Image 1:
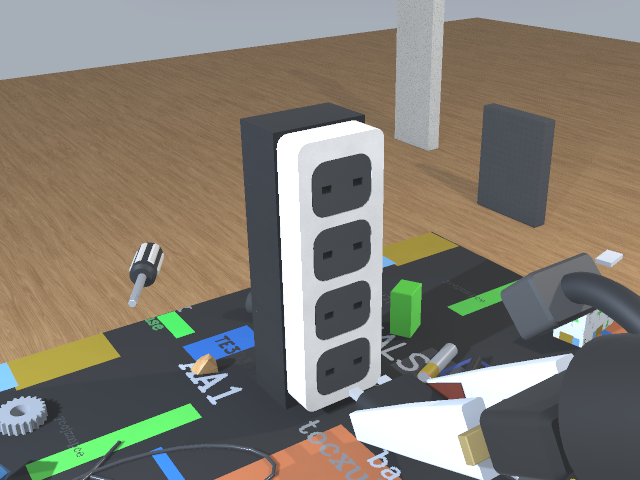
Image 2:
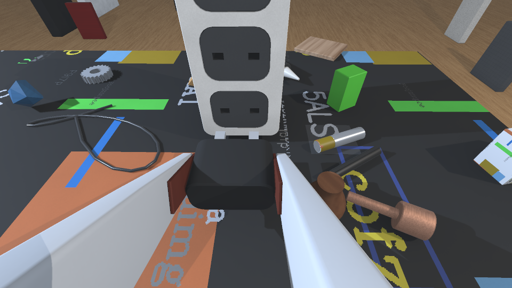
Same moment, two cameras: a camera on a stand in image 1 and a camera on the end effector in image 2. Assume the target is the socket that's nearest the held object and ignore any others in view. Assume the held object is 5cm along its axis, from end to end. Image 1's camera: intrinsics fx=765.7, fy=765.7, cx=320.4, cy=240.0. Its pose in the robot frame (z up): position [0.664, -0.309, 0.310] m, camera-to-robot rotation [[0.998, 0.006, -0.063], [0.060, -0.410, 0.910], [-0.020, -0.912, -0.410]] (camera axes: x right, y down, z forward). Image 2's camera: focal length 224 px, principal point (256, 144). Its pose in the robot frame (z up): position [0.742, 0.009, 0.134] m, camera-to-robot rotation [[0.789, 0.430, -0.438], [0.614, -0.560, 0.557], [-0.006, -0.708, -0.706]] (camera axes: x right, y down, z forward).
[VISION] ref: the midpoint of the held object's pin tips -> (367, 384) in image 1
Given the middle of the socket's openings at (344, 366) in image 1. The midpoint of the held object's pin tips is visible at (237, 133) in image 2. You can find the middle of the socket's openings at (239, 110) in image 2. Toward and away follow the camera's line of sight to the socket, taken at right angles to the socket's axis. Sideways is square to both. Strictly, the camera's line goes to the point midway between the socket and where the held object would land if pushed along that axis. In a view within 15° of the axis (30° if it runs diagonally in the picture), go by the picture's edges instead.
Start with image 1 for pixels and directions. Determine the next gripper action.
It's lined up and straight, so slide it straight in.
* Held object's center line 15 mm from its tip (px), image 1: (382, 396)
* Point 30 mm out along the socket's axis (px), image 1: (372, 388)
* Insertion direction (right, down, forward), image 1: [-0.56, -0.33, 0.76]
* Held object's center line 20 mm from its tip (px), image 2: (235, 155)
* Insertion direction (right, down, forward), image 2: [0.01, -0.71, 0.71]
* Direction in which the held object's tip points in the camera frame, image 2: [0.01, -0.71, 0.71]
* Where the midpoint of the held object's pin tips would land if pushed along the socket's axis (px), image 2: (239, 110)
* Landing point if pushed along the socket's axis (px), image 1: (344, 366)
